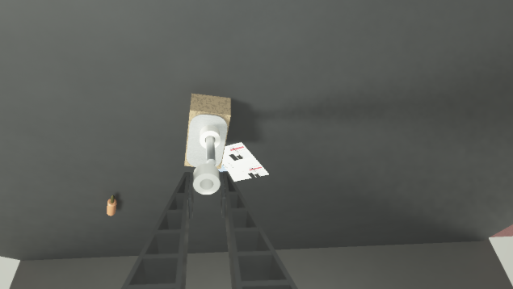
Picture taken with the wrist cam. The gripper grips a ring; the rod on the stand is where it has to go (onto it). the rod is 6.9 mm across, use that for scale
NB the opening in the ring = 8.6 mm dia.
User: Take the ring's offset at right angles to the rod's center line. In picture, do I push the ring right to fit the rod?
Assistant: Yes
